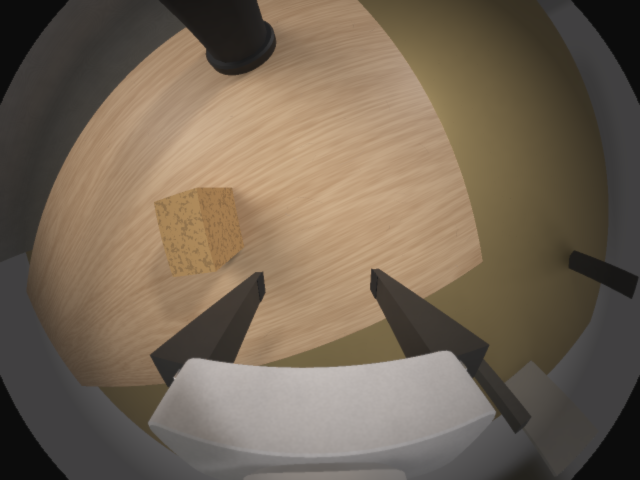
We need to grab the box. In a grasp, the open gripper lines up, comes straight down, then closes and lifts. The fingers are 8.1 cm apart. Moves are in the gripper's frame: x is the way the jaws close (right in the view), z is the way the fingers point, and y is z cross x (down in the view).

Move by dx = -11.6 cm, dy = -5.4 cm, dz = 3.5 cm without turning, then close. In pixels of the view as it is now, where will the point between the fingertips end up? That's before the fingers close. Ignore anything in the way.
(194, 212)

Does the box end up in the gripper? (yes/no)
yes

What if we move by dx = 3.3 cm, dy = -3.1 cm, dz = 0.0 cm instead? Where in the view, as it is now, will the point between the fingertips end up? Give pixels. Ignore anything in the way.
(361, 240)

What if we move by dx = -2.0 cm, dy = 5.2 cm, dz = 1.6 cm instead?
(297, 325)

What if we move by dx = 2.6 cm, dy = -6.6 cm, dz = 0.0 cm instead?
(352, 190)

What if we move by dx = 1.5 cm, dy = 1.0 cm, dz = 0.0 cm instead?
(337, 293)
